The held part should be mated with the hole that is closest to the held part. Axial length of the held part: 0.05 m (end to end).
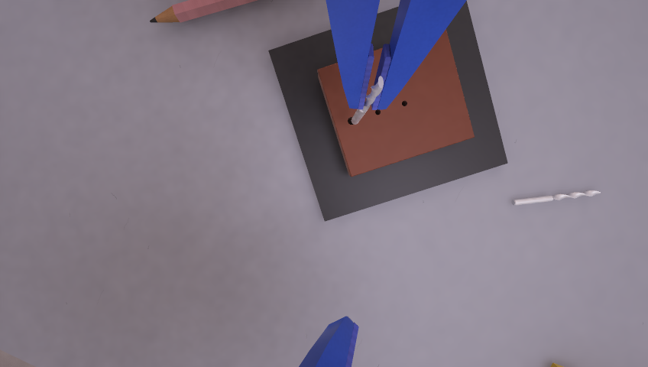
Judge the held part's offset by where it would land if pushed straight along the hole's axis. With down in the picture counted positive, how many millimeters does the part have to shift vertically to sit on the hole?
-1 mm

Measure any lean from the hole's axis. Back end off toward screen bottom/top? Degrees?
Toward screen top, 6.4°

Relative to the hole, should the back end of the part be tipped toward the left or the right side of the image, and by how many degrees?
Toward the left side, 2.3 degrees

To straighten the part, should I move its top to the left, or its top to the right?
Top to the left
